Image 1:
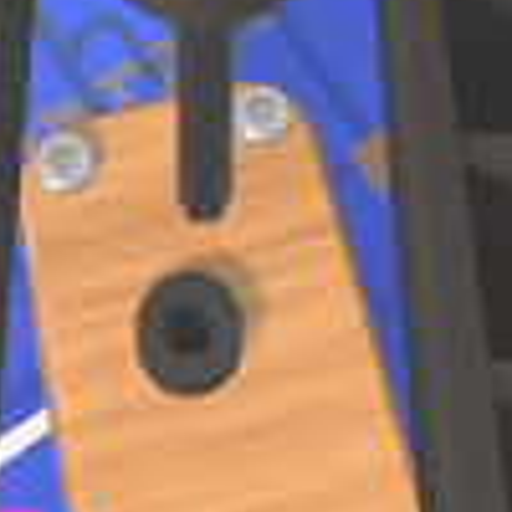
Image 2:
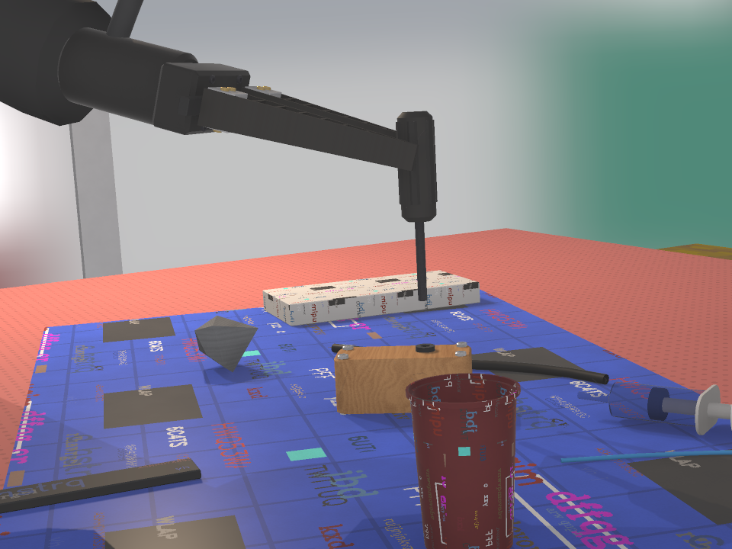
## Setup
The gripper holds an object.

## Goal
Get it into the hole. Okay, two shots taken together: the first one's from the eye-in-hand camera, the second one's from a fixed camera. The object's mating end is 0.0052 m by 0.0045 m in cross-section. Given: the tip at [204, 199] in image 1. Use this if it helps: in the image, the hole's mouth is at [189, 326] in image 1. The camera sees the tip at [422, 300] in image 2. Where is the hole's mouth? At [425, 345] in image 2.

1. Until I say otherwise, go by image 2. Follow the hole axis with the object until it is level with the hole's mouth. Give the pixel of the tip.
[424, 346]
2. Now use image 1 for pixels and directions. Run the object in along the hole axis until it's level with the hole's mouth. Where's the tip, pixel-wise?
[204, 323]
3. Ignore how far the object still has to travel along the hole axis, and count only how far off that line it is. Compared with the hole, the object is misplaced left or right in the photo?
Right
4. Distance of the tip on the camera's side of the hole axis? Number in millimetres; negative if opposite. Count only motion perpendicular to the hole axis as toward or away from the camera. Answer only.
-0.2
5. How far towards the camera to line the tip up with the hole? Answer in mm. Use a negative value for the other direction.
0.2
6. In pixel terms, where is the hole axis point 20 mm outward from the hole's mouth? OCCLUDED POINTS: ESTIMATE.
[188, 233]
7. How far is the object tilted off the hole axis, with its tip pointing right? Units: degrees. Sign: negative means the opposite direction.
0
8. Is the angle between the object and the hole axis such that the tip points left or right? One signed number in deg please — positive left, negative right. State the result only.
0
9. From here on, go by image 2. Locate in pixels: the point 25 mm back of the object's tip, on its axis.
[420, 256]
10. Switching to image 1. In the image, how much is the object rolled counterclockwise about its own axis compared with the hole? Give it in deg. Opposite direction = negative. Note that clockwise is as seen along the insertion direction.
-14
